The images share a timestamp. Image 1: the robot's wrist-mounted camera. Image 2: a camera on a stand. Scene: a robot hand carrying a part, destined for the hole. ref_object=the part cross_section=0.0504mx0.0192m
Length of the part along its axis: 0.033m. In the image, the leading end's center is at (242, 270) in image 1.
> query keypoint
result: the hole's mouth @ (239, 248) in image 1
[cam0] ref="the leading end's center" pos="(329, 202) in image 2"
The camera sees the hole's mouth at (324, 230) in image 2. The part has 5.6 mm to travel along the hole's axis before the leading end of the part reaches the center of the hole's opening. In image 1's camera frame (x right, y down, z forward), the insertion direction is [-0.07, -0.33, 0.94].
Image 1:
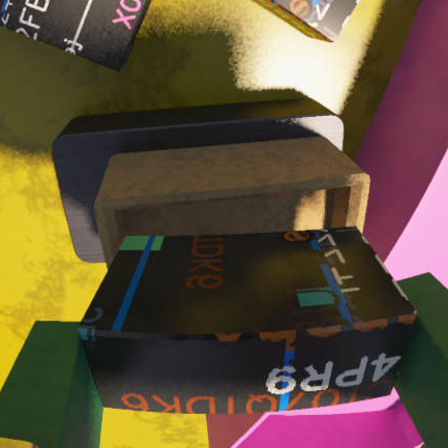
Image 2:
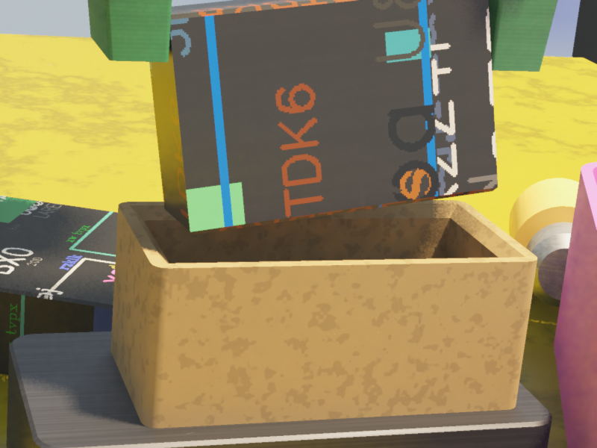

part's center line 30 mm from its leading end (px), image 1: (248, 366)
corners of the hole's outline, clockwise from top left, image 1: (113, 214), (354, 189), (342, 269), (129, 295)
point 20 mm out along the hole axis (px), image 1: (257, 307)
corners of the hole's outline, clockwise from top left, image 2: (144, 209), (451, 207), (509, 253), (174, 258)
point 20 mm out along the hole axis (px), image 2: (336, 112)
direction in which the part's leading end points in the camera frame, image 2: [0.08, 0.97, 0.22]
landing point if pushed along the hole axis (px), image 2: (326, 235)
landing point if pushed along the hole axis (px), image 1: (238, 255)
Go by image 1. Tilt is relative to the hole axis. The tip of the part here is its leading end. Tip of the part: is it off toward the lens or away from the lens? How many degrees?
Away from the lens, 9°
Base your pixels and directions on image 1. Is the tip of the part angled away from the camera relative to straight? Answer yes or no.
yes
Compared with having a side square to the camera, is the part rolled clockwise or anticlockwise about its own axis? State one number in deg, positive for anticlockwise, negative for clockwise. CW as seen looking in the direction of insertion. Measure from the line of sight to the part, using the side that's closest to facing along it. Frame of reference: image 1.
-3
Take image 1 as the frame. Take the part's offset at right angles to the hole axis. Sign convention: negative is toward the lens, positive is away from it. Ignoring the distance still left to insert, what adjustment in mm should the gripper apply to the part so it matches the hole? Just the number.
-2
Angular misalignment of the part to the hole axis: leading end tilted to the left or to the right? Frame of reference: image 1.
right
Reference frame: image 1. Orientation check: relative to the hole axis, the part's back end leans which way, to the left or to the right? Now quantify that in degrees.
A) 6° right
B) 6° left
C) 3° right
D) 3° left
B
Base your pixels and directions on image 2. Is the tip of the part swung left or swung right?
It's swung right.
